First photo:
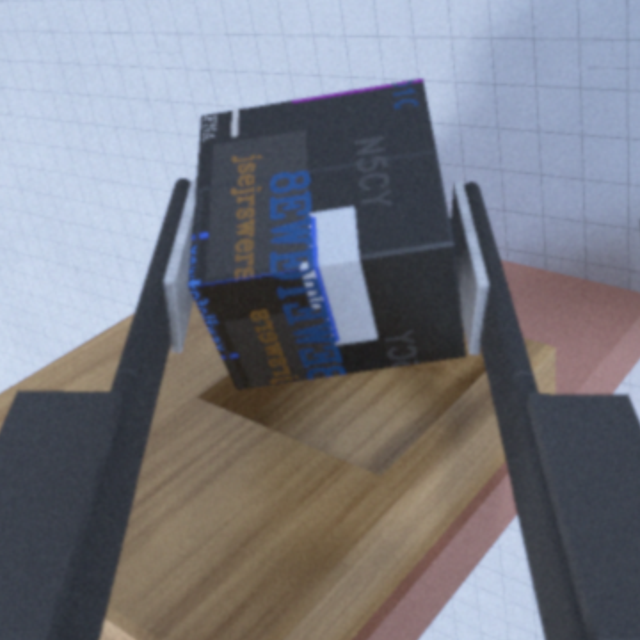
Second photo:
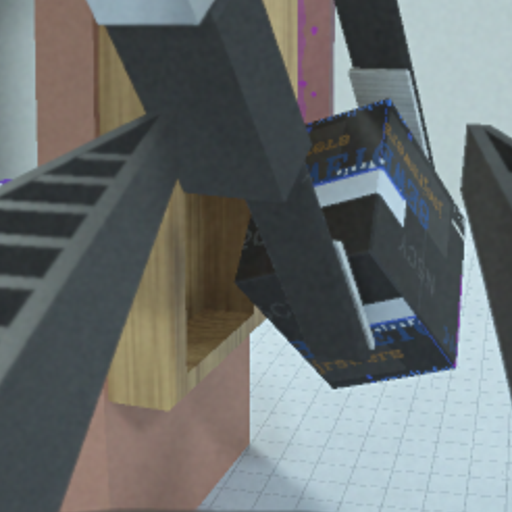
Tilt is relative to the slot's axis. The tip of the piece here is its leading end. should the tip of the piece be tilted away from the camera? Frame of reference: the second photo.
no
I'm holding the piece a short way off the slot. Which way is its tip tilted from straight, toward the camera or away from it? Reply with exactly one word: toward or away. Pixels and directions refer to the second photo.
away
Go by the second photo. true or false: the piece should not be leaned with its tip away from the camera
true
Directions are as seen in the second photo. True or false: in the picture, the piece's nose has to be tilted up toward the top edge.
True
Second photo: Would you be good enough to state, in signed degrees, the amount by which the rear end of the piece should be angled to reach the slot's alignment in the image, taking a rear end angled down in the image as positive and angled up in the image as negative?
+15.6°
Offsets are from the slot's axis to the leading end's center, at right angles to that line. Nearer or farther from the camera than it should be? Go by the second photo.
farther
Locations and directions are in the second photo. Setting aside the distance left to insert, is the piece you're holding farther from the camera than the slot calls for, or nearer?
Farther
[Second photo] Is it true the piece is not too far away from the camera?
No
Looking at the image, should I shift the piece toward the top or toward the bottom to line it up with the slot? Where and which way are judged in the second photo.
Shift it toward the top of the image.
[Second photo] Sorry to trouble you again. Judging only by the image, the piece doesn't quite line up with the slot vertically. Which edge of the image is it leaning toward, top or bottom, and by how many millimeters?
Bottom, 2.3 mm
